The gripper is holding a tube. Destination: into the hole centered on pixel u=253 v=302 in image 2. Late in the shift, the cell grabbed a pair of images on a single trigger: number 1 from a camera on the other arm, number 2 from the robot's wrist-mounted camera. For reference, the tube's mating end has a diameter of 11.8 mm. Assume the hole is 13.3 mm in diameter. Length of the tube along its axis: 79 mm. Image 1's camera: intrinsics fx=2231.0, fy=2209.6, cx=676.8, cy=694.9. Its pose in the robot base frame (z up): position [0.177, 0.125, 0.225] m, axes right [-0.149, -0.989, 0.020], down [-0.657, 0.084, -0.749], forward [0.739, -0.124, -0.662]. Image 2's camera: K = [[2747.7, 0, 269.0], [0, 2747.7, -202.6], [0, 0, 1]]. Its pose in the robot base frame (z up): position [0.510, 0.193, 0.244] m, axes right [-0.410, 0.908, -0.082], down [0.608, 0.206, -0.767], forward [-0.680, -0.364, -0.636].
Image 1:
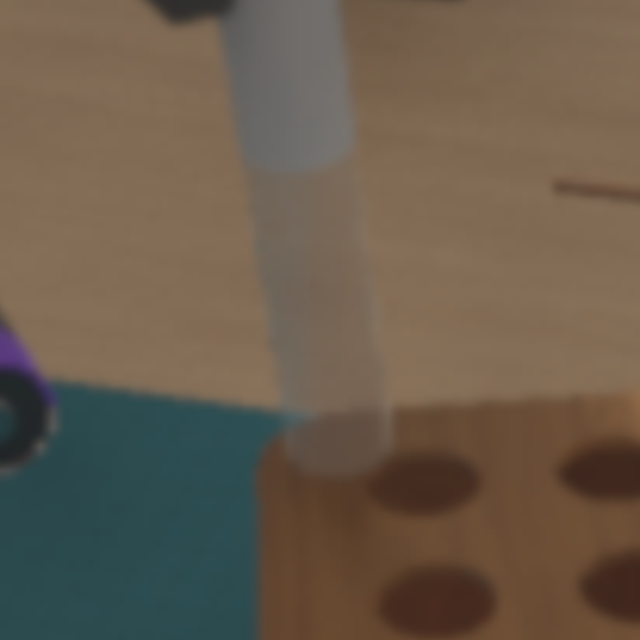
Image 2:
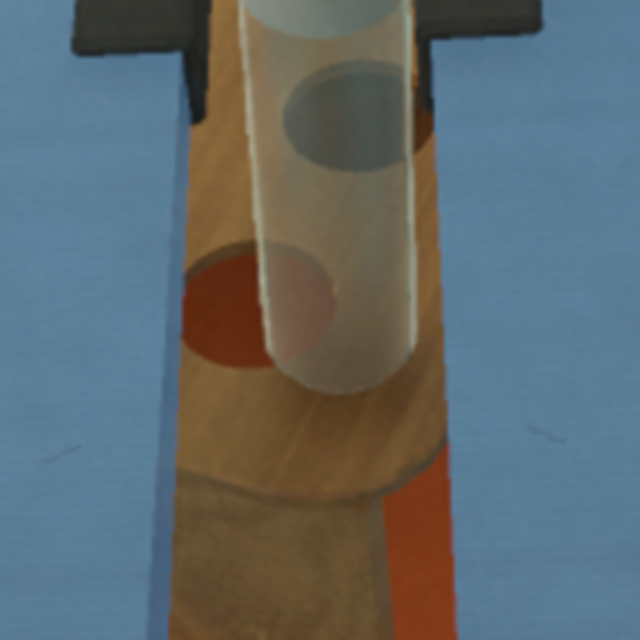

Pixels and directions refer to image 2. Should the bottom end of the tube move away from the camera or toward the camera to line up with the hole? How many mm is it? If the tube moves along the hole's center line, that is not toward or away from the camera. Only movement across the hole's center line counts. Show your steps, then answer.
Image 2: tip at (340, 337), hole at (253, 302)
Image 1: tip at (340, 450), hole at (424, 482)
Let g be the gap along the axis, d the offset away from image 2's camera, and s the offset to the right in image 2
s ≈ 6.5 mm
In image 2 it looks -3.5 mm out along the axis: 0.65 g + 0.76 d - 0.02 s = -3.5
In image 1 it looks 4.2 mm out along the axis: 0.81 g - 0.5 d - 0.3 s = 4.2
Solving: g = 3.2 mm, d = -7.2 mm
Final answer: 7.2 mm away

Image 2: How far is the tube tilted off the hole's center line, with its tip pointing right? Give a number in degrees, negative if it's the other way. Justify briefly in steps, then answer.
Tip at (340, 337)
30 mm back along its center line: (327, 66)
If it were straight, that would be at (313, 63)
The difference has a component of 13.6 px right
At about 14.26 px/mm, that's 13.6 / 14.26 = 1.0 mm
Its upper end leans asin(1.0 / 30) = 2° that way, so its tip points left
Final answer: -2

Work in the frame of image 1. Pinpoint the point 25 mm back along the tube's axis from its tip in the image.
(313, 260)

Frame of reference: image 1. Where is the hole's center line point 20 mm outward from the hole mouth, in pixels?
(413, 333)

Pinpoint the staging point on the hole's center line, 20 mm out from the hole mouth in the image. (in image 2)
(231, 129)

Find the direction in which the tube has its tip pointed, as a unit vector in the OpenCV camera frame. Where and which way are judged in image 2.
[0.05, 0.76, 0.65]

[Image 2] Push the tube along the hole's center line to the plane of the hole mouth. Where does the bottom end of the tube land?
(343, 363)

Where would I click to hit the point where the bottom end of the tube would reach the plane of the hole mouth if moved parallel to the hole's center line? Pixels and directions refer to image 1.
(342, 472)
